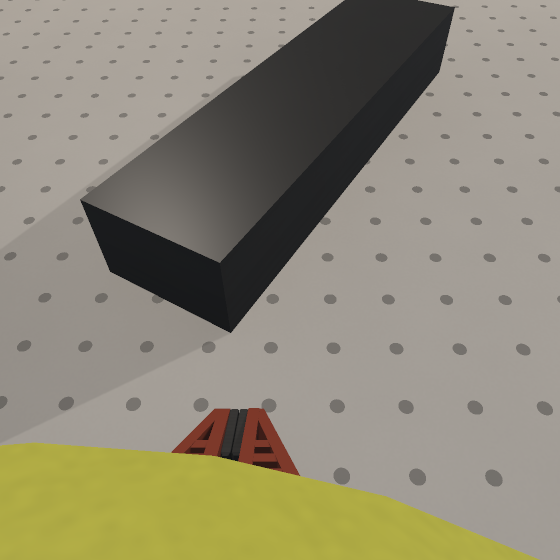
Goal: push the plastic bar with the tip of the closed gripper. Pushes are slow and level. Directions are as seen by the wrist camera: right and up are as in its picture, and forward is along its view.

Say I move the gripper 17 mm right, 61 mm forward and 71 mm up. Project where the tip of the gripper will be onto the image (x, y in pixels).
(304, 159)

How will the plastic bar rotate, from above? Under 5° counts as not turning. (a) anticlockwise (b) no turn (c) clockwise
c
